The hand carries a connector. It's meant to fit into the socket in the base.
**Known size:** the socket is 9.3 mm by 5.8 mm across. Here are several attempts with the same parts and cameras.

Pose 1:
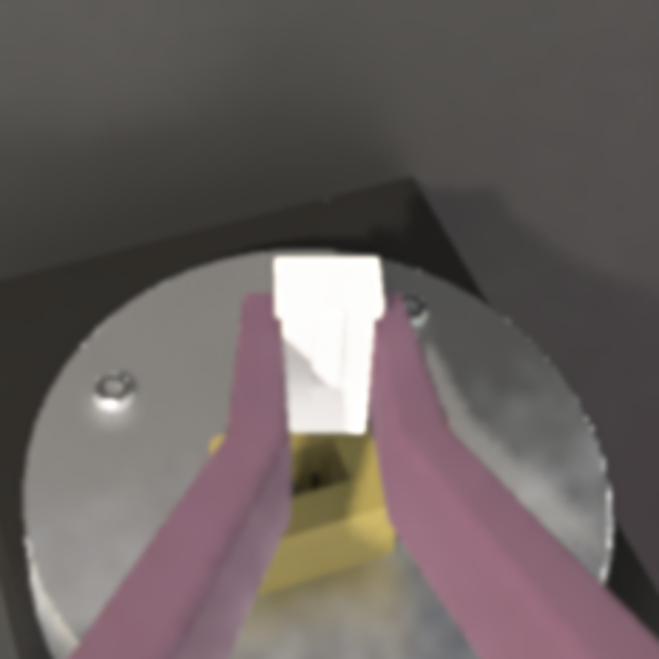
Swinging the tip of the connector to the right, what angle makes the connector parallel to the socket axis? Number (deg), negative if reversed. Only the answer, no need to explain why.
0.0

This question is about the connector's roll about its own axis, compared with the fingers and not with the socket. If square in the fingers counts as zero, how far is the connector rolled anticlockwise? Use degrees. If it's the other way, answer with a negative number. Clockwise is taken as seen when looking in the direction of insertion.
0.0

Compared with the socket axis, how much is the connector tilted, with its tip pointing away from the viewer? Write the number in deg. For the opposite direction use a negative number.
0.0

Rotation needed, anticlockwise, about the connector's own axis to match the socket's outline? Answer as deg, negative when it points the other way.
18.5

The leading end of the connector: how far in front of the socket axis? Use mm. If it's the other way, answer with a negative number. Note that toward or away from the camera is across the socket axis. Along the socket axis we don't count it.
-0.2

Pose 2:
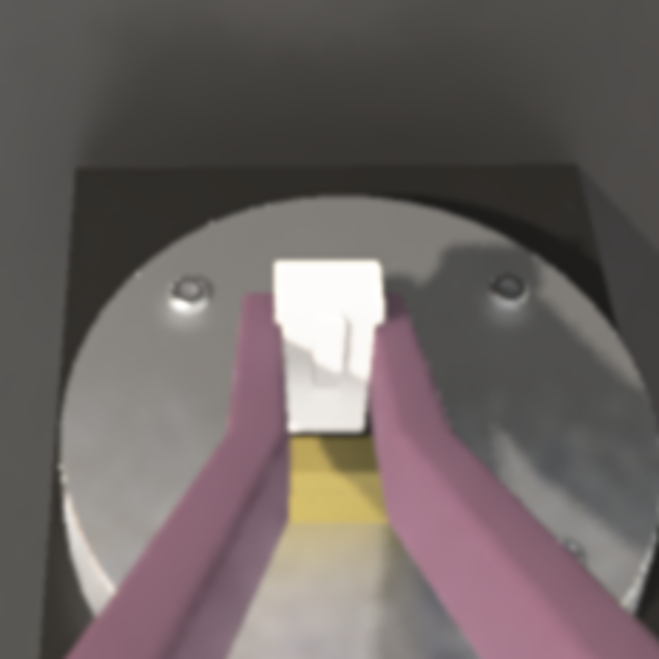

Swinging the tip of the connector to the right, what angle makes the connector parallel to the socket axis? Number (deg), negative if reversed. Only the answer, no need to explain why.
0.2

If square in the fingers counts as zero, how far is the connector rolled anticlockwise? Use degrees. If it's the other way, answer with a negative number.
0.0

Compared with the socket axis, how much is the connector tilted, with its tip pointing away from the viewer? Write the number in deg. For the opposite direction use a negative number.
1.1

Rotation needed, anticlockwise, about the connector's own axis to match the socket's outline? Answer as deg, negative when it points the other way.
0.7

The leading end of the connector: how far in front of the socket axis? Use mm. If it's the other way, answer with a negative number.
0.7

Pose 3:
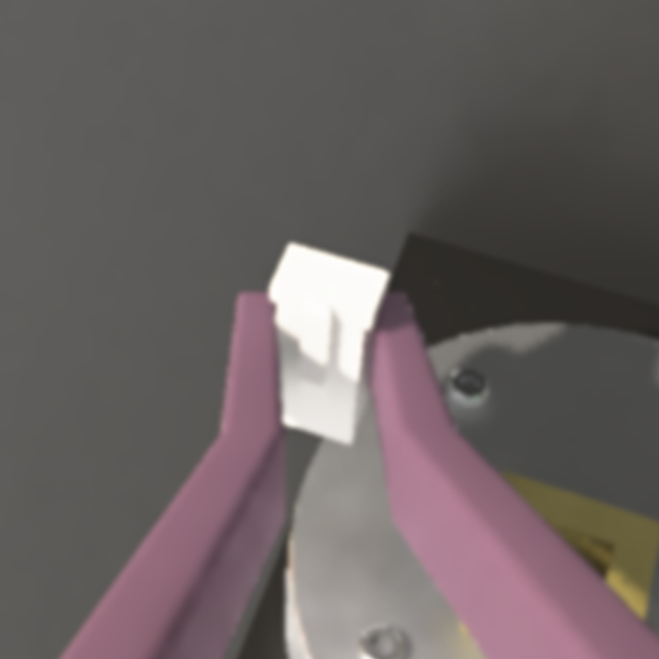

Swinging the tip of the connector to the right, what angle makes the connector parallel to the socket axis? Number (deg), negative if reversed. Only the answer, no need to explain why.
0.8

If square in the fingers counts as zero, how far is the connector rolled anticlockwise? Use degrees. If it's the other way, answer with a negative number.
-20.8

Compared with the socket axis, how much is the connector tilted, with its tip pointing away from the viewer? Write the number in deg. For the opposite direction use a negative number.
-0.7

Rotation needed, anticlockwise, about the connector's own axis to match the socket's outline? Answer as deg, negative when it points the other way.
-1.0

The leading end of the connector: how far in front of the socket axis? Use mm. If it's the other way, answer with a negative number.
-5.5

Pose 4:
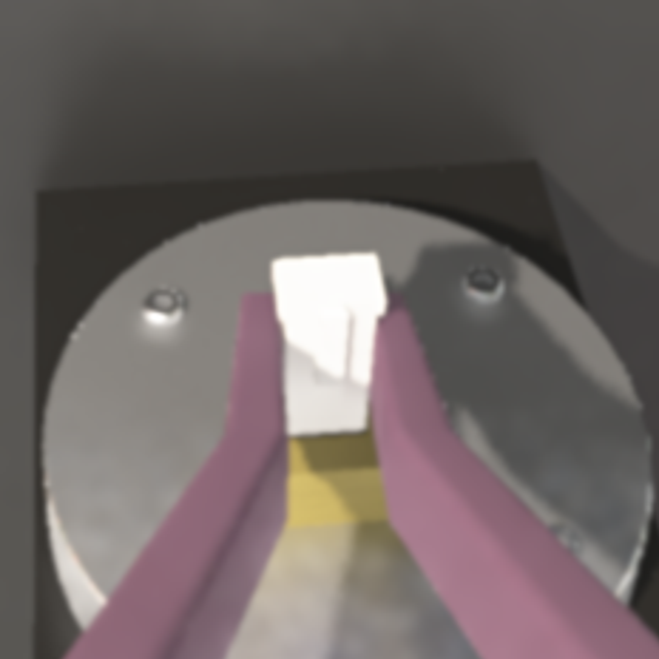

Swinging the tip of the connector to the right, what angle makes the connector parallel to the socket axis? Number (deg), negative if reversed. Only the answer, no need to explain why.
0.2

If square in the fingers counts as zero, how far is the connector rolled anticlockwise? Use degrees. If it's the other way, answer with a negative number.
4.9

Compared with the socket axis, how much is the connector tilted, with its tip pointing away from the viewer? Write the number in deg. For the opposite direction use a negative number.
-0.1

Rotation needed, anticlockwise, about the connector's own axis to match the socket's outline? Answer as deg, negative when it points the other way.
0.0

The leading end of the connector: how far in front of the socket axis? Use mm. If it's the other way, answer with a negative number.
0.0

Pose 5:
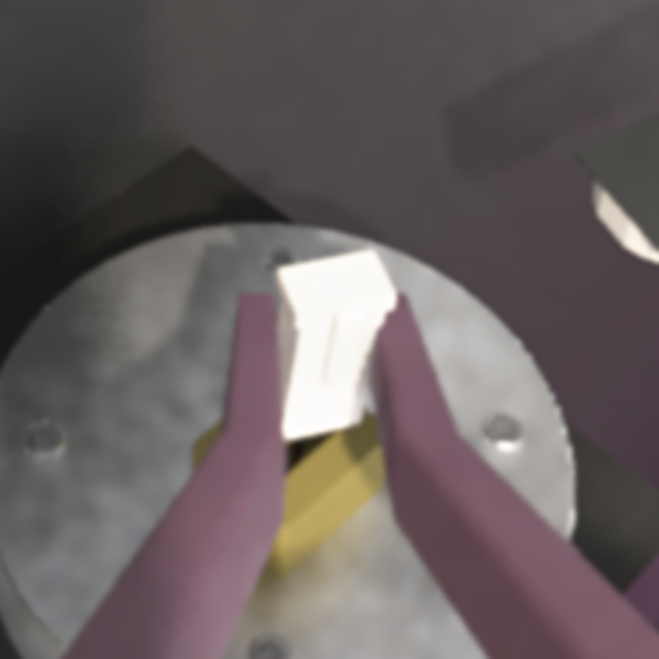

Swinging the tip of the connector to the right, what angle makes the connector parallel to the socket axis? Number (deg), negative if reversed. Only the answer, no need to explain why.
3.0

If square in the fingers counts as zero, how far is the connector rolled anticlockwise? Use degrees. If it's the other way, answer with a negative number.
17.4

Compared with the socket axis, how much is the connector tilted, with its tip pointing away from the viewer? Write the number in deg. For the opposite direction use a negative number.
1.6

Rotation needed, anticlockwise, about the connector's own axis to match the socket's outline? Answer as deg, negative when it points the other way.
27.3

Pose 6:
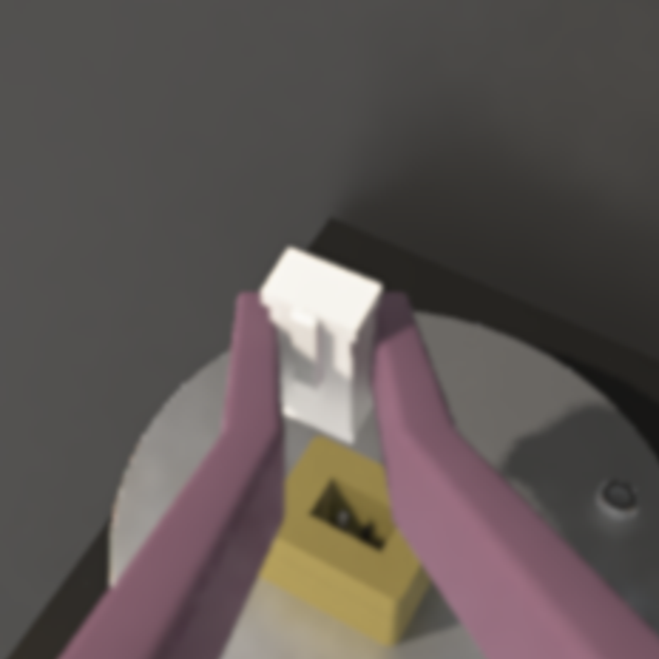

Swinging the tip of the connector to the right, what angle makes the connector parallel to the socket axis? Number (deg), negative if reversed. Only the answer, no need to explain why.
-3.1

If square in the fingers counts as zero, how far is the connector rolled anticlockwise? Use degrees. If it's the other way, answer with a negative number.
-29.4

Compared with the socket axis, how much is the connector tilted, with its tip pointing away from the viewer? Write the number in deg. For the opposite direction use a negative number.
4.4

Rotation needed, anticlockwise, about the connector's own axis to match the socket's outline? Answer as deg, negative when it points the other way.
-1.6

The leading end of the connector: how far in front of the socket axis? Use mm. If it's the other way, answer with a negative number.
-1.9

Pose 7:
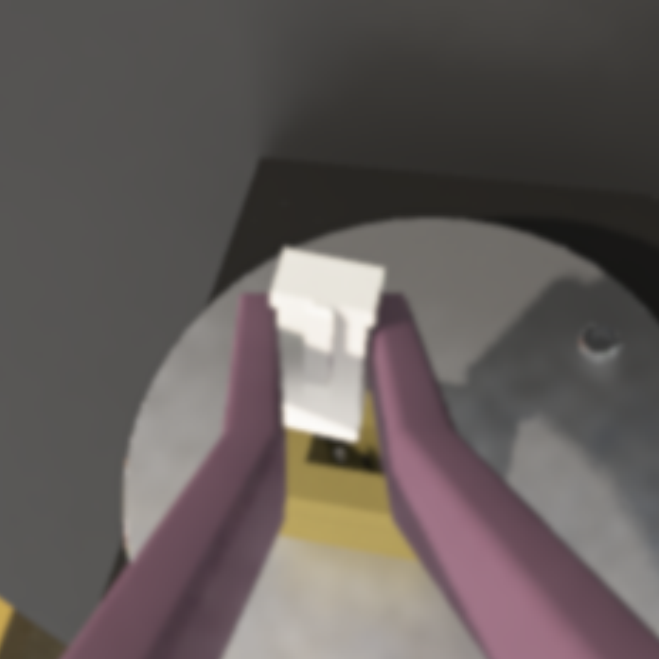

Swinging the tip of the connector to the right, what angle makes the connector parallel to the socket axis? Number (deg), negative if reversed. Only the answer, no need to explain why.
13.3

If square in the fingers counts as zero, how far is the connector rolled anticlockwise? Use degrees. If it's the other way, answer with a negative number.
-14.8

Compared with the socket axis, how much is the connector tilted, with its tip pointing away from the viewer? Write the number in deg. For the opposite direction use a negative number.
-0.7

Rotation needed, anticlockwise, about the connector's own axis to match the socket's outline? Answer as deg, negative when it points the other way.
-3.2

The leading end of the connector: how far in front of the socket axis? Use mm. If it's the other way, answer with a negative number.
0.8

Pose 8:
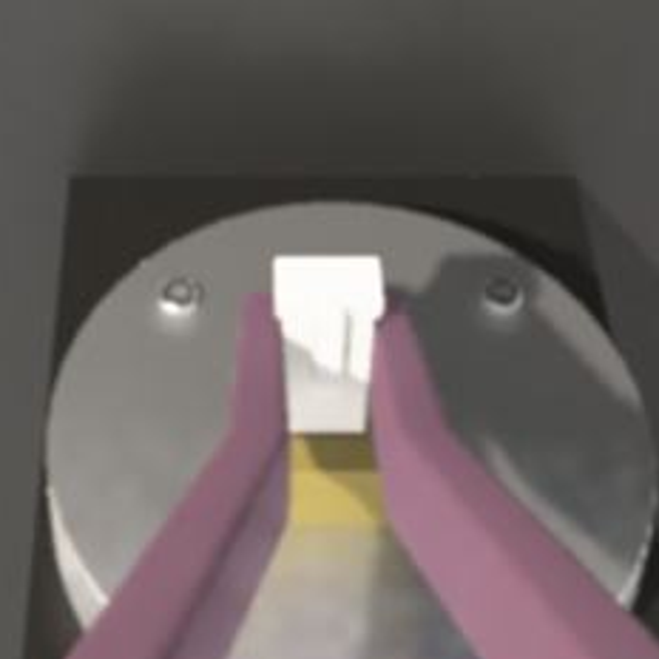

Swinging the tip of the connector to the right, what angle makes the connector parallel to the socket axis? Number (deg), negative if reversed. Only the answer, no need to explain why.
0.0

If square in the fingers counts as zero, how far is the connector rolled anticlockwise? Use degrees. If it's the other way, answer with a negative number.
0.0

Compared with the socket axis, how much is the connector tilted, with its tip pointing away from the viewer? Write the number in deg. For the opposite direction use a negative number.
0.0

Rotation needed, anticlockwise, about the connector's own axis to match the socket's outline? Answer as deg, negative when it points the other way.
0.0

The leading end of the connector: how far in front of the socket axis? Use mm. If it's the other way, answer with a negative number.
0.0
